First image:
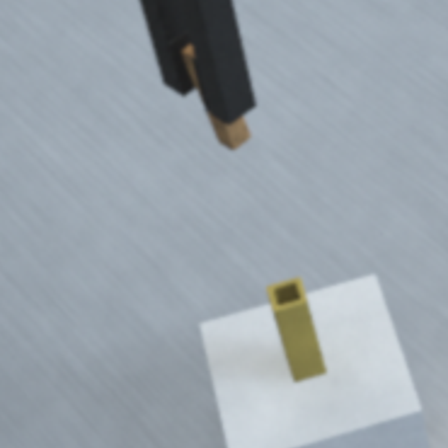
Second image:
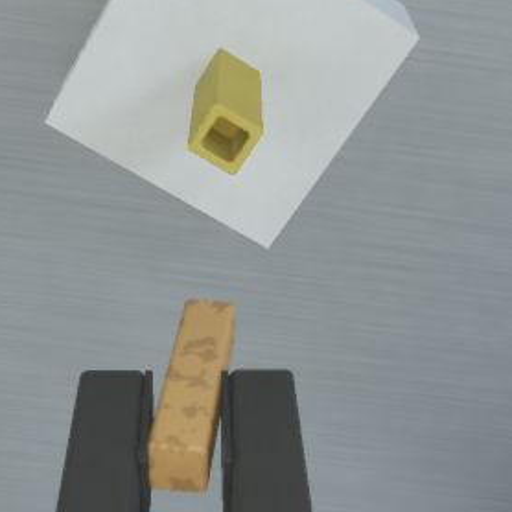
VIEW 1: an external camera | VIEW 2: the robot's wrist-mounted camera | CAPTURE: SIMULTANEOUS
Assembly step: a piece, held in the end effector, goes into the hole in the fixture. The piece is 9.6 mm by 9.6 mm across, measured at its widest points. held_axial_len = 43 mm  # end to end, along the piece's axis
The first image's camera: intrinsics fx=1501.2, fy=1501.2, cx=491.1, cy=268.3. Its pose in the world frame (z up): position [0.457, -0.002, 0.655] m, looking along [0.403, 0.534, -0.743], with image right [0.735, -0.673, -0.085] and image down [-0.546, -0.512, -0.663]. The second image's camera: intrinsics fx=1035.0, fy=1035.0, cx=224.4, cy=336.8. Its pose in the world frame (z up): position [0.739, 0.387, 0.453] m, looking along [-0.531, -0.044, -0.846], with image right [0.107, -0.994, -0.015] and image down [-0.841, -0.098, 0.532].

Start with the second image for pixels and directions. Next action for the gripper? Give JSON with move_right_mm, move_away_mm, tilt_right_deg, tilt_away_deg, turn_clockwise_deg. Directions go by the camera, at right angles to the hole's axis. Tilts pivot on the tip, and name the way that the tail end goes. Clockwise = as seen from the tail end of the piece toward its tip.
{"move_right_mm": 1.4, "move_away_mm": -2.0, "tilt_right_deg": 5, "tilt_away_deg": -2, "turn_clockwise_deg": 31}
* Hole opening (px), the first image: (286,293)
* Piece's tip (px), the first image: (235,140)
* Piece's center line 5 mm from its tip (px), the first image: (231,130)
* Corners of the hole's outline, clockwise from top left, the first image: (272,288), (295,281), (300,298), (277,305)
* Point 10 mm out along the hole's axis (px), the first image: (281,277)
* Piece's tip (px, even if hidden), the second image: (210,320)
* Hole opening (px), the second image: (225,140)
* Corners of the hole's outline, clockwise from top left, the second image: (218,115), (251,134), (231,165), (199,146)
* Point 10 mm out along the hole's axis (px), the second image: (224,155)
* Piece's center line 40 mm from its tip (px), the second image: (179,457)
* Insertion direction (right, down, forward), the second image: [0.02, -0.53, 0.85]
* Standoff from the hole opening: 87.5 mm
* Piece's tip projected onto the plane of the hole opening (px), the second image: (219,147)
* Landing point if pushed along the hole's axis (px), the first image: (280,294)
